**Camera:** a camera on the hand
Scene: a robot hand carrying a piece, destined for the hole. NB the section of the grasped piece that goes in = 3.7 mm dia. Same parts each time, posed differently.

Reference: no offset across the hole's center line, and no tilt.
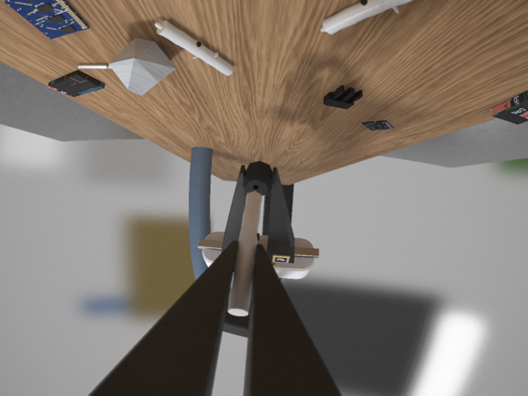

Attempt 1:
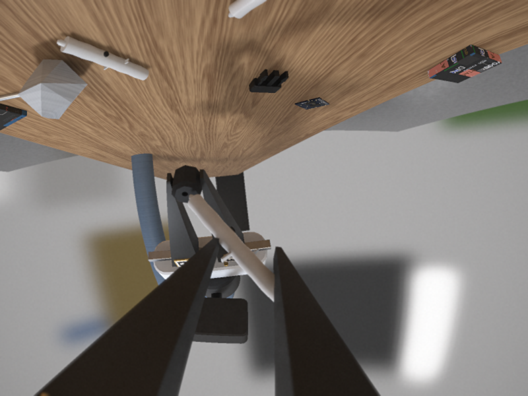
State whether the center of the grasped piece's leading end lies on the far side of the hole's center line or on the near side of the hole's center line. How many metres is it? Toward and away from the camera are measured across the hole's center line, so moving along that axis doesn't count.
0.001 m to the near side
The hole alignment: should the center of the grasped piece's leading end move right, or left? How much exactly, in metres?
0.003 m left
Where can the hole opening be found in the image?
[184, 194]
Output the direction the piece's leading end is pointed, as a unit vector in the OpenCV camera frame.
[-0.67, -0.61, 0.43]

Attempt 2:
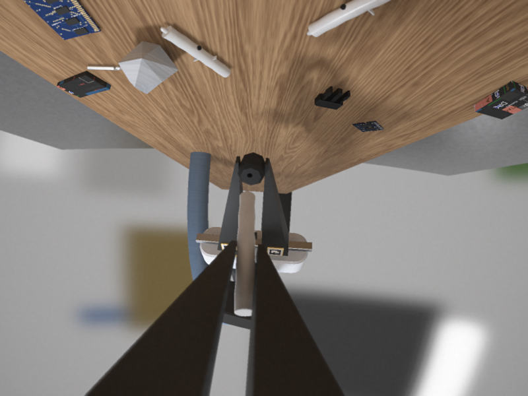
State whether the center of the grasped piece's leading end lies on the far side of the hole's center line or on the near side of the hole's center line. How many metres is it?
0.003 m to the near side
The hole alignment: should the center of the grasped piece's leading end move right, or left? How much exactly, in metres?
0.001 m left
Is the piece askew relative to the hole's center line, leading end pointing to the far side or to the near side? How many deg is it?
2° to the near side
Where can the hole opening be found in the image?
[249, 175]
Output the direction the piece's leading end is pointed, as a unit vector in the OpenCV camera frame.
[-0.03, -0.71, 0.71]

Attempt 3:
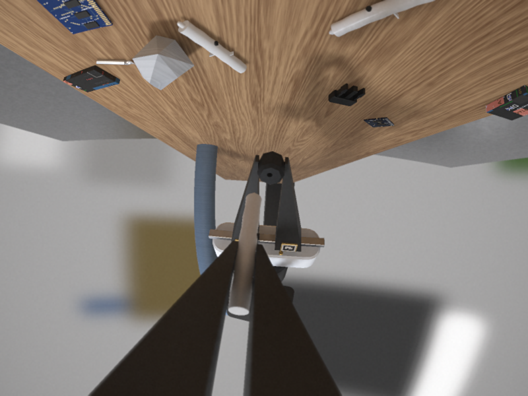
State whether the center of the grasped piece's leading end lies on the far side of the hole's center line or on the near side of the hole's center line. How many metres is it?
0.000 m
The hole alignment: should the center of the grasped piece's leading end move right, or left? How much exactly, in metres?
0.009 m right
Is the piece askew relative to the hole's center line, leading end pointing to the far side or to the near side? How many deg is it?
2° to the far side
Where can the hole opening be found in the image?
[269, 174]
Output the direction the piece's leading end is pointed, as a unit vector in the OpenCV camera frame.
[0.06, -0.67, 0.74]

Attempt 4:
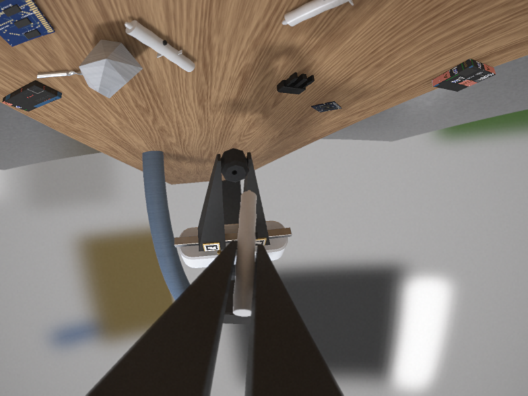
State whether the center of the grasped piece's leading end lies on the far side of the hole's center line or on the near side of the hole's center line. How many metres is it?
0.002 m to the far side
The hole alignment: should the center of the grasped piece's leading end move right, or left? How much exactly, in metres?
0.007 m left
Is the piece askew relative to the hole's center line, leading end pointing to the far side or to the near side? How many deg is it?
1° to the far side
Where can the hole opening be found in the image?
[234, 172]
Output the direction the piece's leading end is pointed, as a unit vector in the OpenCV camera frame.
[-0.01, -0.71, 0.70]

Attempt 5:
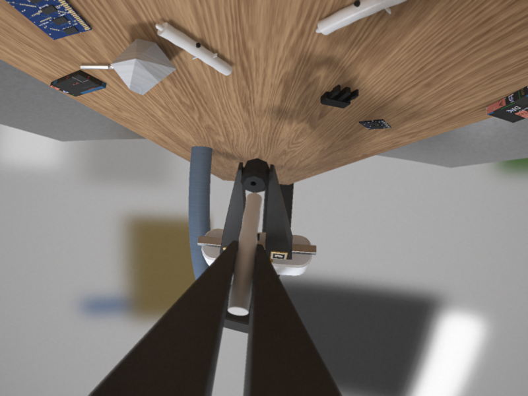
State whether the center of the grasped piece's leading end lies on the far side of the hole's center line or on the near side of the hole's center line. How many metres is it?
0.000 m
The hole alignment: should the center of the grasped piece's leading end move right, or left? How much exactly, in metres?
0.002 m left
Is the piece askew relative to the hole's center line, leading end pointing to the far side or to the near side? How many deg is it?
2° to the far side
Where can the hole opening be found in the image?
[253, 183]
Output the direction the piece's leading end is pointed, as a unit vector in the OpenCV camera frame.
[0.07, -0.68, 0.73]

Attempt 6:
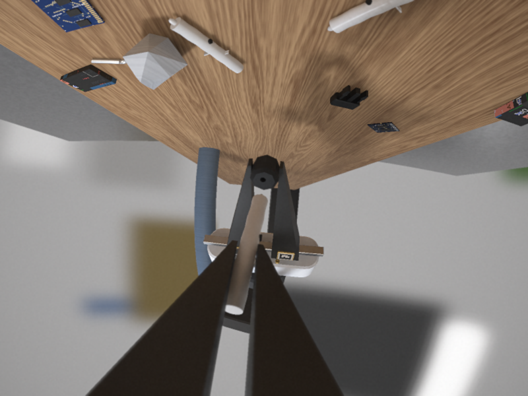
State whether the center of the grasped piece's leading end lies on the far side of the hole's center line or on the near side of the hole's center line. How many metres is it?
0.004 m to the far side
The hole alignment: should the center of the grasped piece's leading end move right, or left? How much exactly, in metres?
0.001 m left
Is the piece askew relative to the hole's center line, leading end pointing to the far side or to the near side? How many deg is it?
1° to the far side
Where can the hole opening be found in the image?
[262, 179]
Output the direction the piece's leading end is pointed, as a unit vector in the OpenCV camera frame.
[0.15, -0.66, 0.74]

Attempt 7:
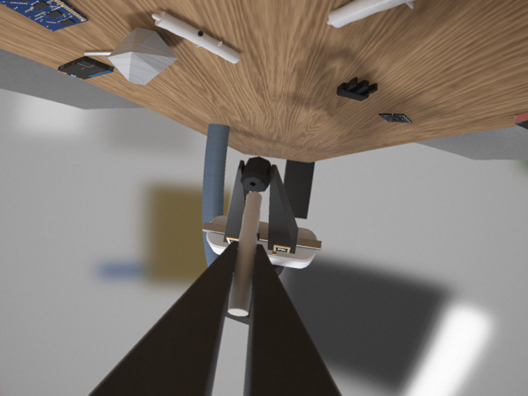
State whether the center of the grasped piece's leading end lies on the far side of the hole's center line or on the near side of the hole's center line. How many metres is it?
0.002 m to the far side
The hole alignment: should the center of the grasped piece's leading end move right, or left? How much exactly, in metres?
0.003 m left
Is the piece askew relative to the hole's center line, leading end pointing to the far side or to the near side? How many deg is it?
7° to the far side
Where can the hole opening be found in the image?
[252, 184]
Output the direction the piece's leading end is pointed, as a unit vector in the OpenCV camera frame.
[0.07, -0.70, 0.71]
